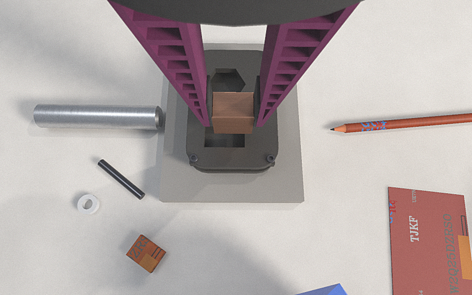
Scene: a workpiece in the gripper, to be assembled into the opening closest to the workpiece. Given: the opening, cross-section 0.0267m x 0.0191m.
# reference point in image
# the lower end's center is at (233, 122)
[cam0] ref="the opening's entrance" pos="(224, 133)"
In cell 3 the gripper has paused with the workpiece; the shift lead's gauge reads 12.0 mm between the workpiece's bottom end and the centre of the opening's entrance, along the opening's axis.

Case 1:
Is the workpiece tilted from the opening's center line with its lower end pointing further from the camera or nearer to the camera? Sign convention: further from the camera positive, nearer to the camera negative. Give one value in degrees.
0.0
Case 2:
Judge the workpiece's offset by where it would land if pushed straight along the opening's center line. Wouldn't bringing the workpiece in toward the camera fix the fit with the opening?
Yes
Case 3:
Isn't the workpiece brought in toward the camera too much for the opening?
No
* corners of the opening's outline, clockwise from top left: (204, 120), (244, 120), (244, 147), (203, 147)
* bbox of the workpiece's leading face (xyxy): [215, 111, 250, 133]
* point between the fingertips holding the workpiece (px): (233, 113)
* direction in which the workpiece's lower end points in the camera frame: [-0.01, 0.30, 0.95]
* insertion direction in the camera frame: [-0.01, 0.30, 0.95]
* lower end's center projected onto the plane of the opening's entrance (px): (232, 129)
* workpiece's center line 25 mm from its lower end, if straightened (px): (233, 104)
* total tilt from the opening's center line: 0.0°
